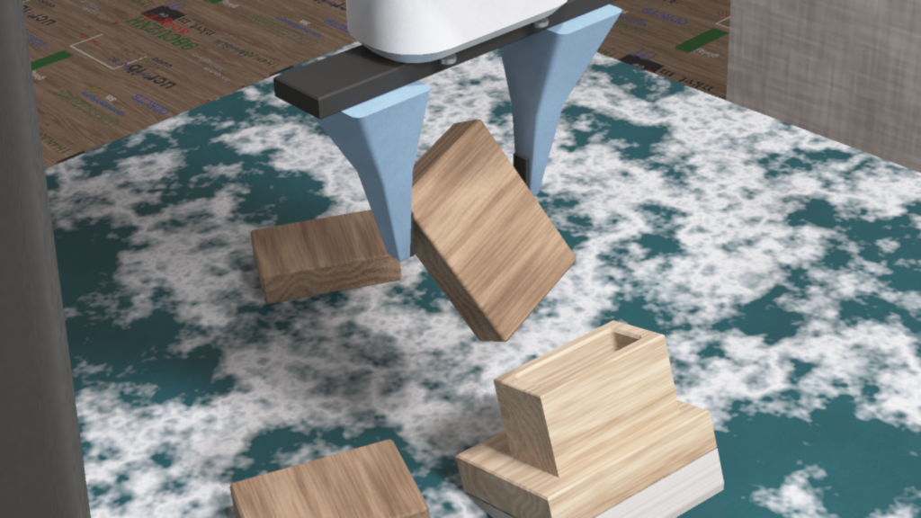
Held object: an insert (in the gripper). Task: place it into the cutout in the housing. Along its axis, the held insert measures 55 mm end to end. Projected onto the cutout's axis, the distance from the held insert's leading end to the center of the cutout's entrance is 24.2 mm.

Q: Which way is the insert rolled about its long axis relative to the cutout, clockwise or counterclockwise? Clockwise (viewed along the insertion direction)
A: counterclockwise
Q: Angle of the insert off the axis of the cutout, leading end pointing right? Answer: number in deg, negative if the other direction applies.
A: 20
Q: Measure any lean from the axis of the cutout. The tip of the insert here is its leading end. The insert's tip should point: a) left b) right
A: a
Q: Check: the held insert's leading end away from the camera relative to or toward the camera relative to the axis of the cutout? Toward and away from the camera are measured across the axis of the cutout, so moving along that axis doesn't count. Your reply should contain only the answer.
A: toward
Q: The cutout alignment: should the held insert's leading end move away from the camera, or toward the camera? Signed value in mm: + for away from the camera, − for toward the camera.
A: 7.1
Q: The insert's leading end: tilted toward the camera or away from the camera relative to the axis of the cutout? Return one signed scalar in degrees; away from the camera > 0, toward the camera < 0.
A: 7
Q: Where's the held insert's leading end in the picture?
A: [529, 300]
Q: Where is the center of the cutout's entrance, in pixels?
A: [578, 356]
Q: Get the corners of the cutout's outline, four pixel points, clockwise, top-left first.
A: [515, 375], [611, 328], [640, 337], [543, 386]
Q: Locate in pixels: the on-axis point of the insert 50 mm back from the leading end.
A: [438, 173]
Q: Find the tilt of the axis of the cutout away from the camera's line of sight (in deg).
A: 67°
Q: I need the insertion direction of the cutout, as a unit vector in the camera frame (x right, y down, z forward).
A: [0.22, 0.92, 0.31]
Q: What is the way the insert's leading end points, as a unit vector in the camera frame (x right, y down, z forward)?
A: [0.55, 0.75, 0.37]
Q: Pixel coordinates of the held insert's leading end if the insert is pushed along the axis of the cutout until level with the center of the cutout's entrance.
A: [546, 372]
